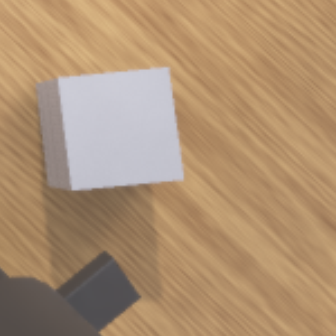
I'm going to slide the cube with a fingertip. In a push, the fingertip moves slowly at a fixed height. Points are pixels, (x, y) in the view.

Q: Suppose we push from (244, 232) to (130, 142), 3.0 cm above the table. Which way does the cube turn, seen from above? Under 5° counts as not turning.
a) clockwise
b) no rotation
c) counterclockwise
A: b
